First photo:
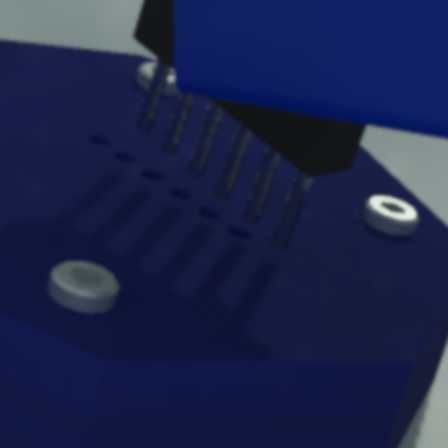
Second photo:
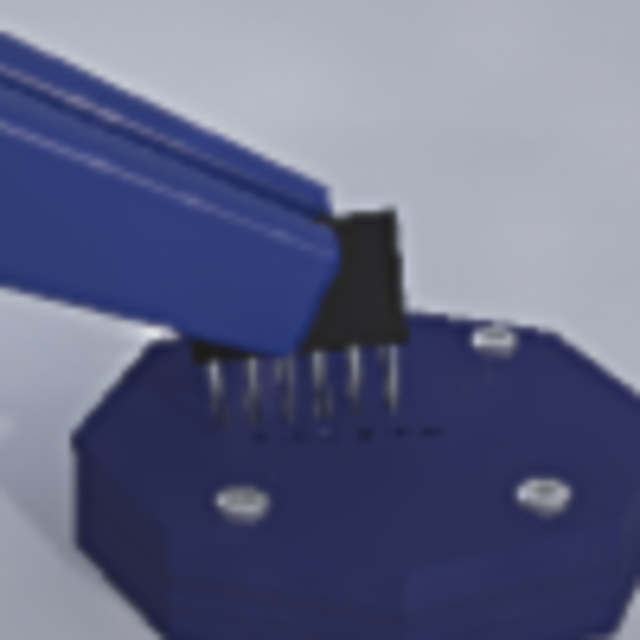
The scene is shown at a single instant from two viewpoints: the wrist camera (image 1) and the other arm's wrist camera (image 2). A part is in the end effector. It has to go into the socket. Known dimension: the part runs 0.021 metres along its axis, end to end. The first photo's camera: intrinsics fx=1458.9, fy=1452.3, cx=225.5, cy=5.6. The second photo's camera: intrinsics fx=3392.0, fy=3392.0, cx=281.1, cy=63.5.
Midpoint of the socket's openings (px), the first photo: (166, 183)
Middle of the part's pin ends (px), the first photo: (208, 184)
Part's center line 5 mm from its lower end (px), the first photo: (225, 132)
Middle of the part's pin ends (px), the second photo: (306, 417)
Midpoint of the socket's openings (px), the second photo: (346, 433)
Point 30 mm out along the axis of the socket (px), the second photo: (351, 161)
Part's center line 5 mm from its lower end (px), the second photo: (302, 372)
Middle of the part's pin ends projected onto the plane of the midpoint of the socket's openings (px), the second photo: (306, 435)
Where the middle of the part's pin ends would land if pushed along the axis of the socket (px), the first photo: (202, 205)

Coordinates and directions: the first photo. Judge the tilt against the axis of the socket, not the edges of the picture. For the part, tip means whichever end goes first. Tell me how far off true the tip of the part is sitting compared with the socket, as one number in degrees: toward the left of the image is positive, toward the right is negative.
2°

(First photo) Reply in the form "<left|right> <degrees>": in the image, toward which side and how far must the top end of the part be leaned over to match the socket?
left 2

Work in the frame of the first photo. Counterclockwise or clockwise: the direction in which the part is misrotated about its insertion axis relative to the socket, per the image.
clockwise

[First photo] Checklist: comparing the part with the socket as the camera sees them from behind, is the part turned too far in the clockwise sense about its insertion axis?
Yes

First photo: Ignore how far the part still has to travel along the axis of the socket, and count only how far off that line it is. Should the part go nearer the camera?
No

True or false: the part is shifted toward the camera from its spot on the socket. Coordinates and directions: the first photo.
True

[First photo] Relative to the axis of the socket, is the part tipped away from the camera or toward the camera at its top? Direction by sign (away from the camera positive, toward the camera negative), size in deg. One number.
-6

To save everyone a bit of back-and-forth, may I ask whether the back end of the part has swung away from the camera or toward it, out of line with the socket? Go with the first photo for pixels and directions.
Toward
